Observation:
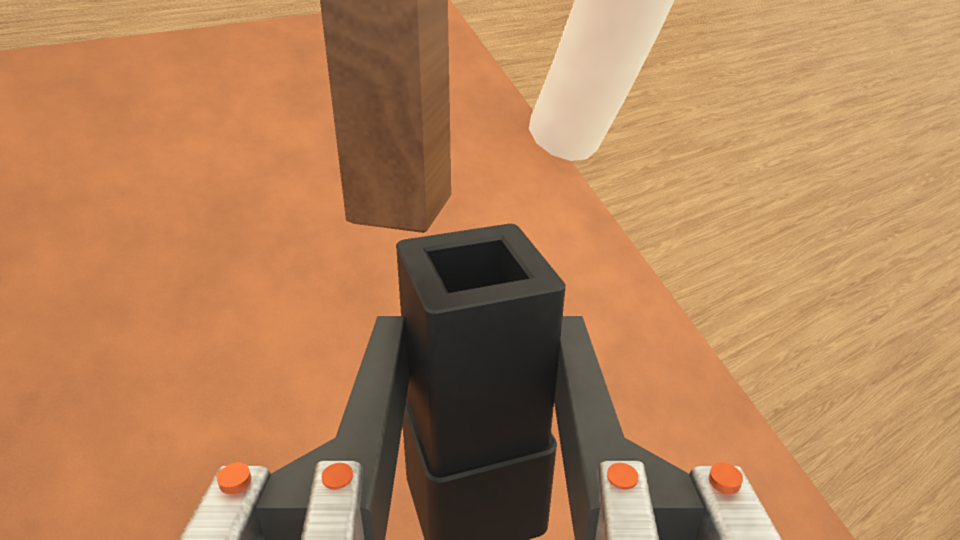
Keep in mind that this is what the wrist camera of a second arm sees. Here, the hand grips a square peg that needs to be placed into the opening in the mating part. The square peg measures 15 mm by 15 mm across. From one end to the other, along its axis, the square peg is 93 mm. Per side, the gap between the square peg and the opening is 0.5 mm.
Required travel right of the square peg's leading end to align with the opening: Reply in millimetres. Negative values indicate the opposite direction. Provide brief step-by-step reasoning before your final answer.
Tip at (401, 212), opening at (476, 262)
Gap along the axis ≈ 11.1 mm
Pushed straight in, it lands at (404, 263)
Its miss has a component of 72.5 px left
Scale that way ≈ 5.16 px/mm
Offset = 72.5 / 5.16 = 14.1 mm
=> 14.1
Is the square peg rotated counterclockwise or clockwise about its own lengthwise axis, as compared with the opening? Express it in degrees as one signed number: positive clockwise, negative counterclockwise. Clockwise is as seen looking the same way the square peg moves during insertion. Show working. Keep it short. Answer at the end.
Across its tip, its midline runs from (368, 208) to (434, 216)
Matched to the opening, that would run from (365, 217) to (435, 207)
So it's rolled about 33° clockwise
=> 33
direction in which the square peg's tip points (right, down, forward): [-0.01, 0.85, 0.53]
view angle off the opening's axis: 59°
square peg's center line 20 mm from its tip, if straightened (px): (394, 105)
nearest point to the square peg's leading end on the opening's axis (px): (477, 211)
